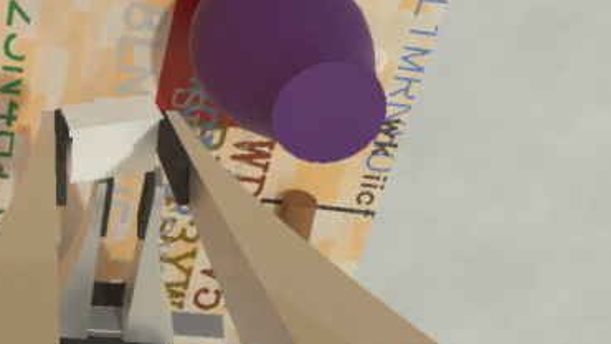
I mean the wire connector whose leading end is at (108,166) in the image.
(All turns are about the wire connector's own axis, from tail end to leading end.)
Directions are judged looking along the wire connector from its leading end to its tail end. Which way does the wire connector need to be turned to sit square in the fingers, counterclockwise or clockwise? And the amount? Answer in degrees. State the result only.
12.5° counterclockwise
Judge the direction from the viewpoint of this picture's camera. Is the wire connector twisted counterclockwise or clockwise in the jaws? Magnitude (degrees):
12.5° counterclockwise
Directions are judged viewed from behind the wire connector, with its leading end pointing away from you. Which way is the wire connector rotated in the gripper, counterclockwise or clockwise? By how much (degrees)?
12.5° counterclockwise
